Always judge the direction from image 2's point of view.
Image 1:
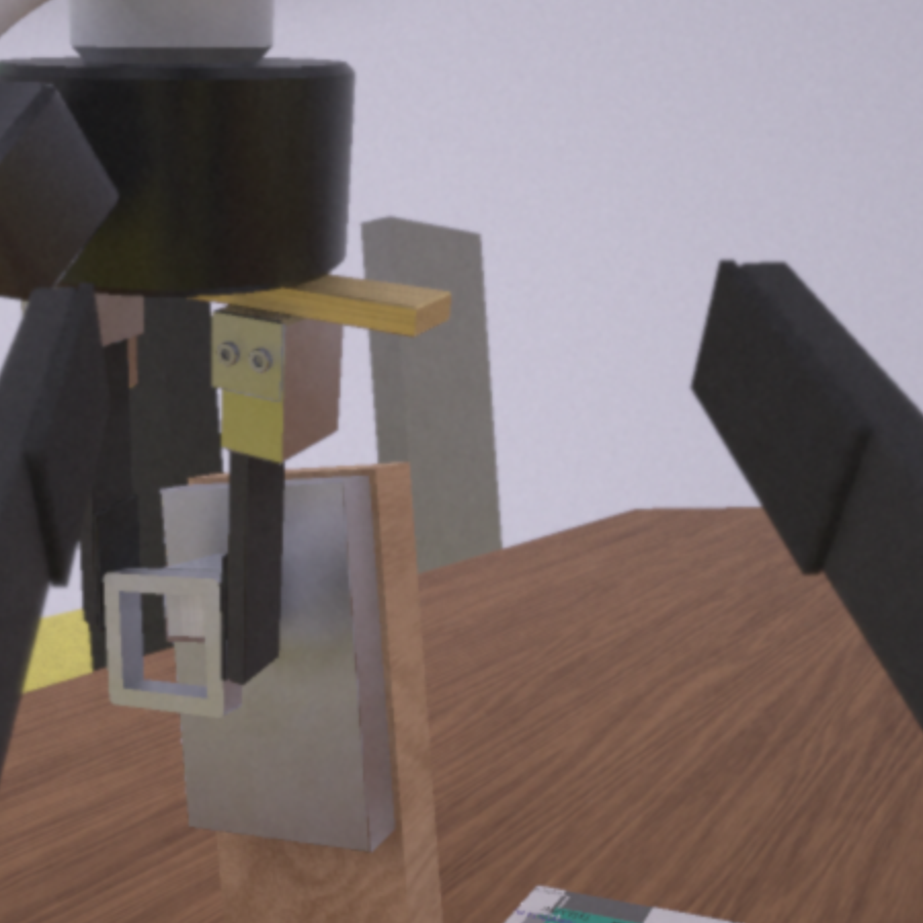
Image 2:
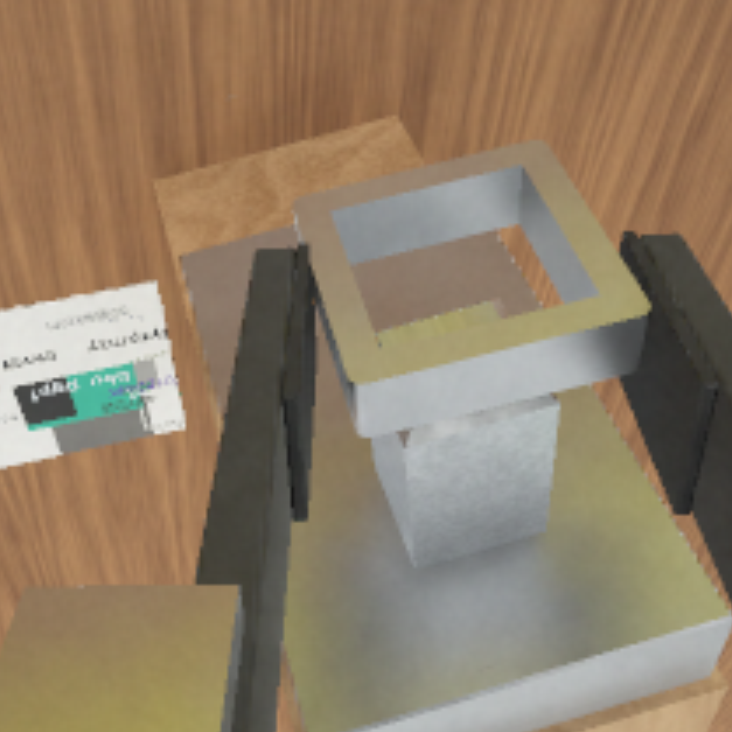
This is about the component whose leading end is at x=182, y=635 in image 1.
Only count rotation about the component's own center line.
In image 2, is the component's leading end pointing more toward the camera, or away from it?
Away

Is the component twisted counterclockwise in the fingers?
Yes

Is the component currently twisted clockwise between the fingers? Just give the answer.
No
